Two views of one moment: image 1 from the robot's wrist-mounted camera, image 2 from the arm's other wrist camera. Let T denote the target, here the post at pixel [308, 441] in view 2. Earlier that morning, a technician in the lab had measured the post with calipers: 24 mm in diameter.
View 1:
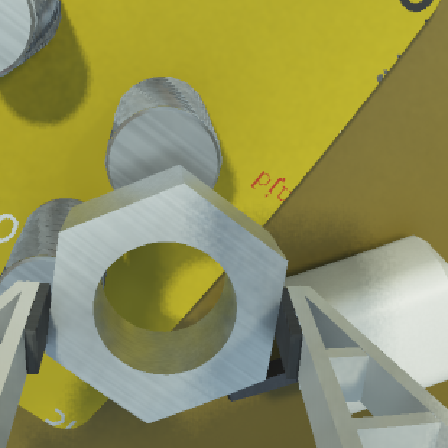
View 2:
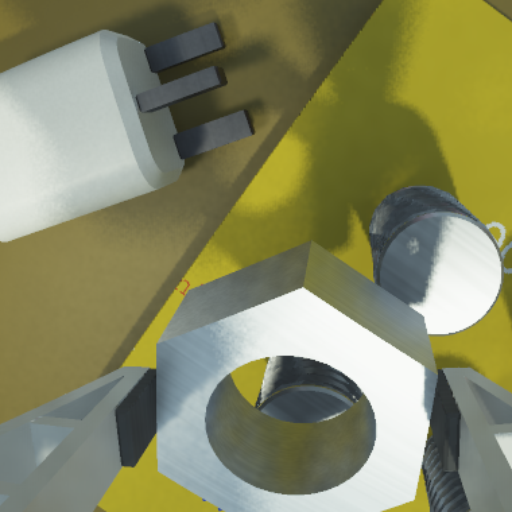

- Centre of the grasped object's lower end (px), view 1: (163, 274)
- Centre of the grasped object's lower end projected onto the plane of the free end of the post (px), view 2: (303, 344)

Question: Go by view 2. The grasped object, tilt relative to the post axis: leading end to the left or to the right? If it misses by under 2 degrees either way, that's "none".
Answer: none
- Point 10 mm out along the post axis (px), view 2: (305, 467)
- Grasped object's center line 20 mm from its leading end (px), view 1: (165, 309)
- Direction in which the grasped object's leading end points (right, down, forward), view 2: [0.01, -0.14, 0.99]
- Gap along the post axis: 9.4 mm
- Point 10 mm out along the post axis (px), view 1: (163, 178)
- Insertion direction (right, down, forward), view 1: [0.00, -0.14, 0.99]
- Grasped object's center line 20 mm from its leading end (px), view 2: (290, 428)
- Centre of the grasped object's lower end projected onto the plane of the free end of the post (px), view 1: (162, 256)
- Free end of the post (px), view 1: (163, 163)

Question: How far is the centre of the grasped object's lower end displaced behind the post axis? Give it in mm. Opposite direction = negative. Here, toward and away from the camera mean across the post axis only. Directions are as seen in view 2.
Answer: -19.7
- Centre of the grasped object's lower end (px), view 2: (299, 363)

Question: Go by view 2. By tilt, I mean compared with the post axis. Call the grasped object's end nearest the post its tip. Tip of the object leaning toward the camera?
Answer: Yes

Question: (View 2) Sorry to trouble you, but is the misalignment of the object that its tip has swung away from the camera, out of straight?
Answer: No

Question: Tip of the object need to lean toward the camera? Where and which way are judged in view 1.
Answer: Yes

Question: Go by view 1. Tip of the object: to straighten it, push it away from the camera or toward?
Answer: Toward
